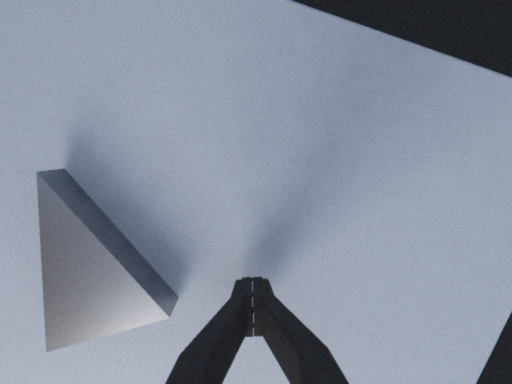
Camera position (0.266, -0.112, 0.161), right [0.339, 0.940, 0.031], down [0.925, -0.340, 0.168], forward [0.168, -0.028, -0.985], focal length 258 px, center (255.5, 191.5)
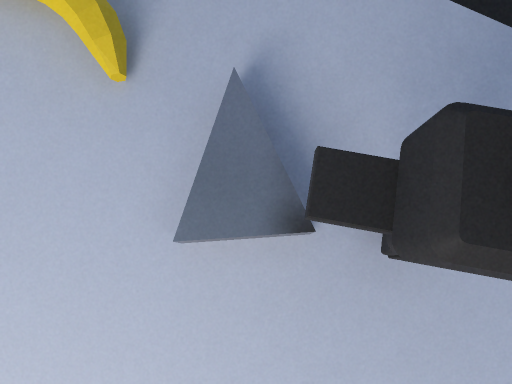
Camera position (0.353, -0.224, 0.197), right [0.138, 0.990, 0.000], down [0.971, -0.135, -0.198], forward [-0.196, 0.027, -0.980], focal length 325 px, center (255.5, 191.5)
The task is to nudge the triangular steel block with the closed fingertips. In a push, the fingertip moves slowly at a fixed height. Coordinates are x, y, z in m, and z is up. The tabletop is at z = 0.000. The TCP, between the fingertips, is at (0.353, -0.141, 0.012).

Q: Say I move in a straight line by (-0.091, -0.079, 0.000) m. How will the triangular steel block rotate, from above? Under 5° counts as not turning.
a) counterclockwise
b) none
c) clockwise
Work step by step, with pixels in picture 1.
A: The push goes from (252, 295) to (70, 204).
In picture 1, it goes mostly left.
The center of mass is at (96, 275).
The push's line passes above the center of mass.
Pushing left, above the center of mass, turns it counterclockwise.
Answer: a
